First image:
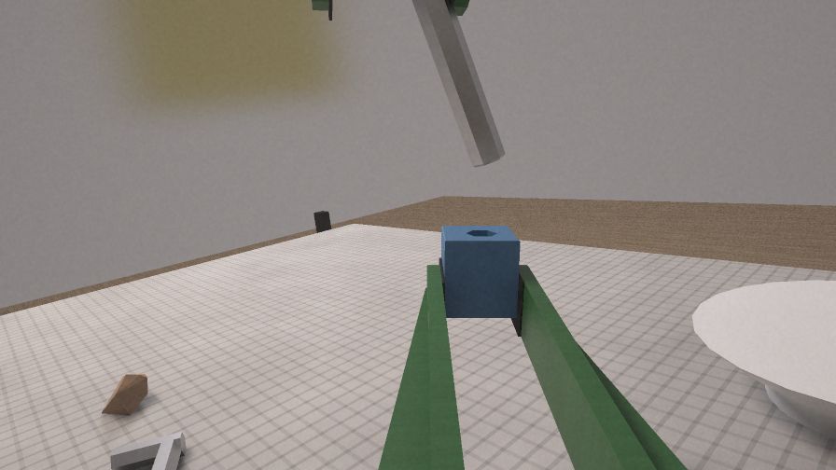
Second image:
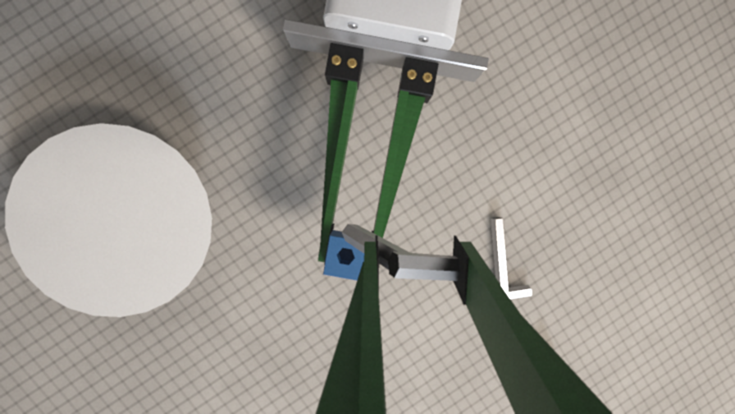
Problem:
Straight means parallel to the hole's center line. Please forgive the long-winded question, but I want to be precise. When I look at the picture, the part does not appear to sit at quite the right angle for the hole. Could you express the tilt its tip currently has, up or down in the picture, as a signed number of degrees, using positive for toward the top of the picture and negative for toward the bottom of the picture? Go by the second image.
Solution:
+4°
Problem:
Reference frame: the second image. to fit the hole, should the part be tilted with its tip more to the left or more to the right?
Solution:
right
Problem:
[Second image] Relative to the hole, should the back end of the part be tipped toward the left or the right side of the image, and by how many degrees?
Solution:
Toward the left side, 21 degrees
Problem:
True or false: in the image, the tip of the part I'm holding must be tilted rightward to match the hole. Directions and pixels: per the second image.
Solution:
True
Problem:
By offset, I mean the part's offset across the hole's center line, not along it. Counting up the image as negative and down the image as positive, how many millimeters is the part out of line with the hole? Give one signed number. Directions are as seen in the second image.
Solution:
-14 mm
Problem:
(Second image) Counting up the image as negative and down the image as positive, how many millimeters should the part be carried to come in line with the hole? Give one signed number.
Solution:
+14 mm
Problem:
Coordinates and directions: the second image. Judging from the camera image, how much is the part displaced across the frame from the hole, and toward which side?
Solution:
3 mm toward the right
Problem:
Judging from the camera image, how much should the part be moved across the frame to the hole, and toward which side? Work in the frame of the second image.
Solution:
3 mm toward the left
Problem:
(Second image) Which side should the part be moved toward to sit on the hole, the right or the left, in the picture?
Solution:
left
